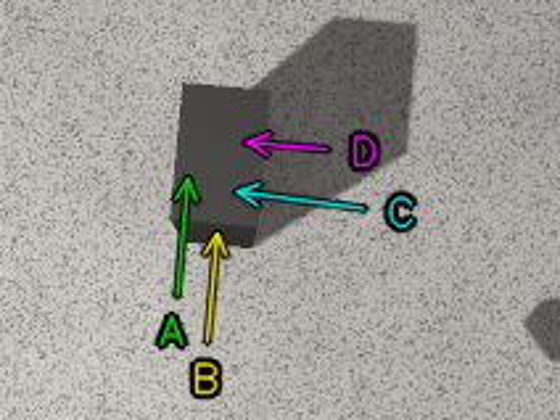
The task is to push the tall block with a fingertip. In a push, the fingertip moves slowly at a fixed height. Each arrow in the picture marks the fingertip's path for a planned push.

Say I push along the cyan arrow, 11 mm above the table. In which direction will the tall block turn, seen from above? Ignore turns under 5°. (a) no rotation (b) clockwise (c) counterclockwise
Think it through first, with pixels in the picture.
The push goes from (364, 208) to (237, 191).
In the picture, it goes mostly left.
The center of mass is at (221, 176). Projected to the push's height, it's at (222, 189).
The push's line passes through the center of mass.
Pushing left, through the center of mass, slides it with almost no turn.
Answer: a
